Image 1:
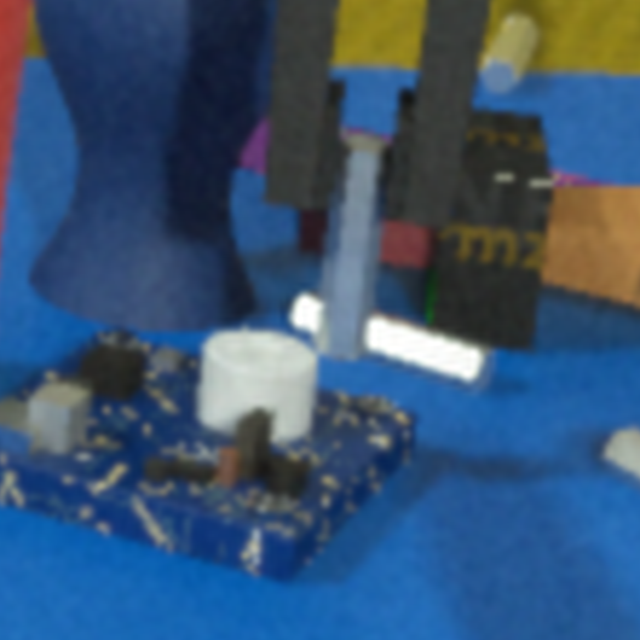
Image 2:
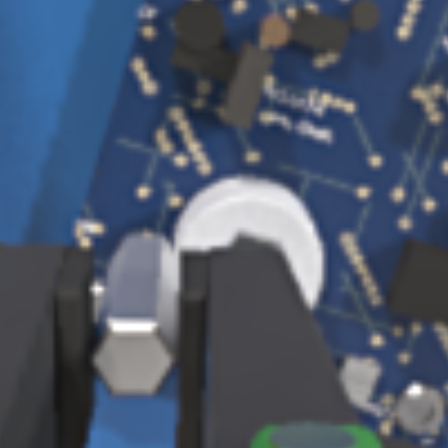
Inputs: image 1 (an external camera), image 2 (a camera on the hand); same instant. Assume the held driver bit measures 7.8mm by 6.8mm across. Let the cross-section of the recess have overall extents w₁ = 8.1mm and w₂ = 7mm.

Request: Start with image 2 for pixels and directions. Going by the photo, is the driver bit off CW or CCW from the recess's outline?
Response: It's off 17° CCW.

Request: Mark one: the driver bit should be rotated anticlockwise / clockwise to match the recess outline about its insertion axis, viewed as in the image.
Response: clockwise

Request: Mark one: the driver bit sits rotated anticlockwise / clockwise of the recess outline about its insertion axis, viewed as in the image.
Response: anticlockwise

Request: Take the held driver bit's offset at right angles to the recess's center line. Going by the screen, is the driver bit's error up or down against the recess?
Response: The error is up on the screen.

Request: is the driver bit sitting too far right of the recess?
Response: no

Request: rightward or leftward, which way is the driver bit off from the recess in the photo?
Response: leftward
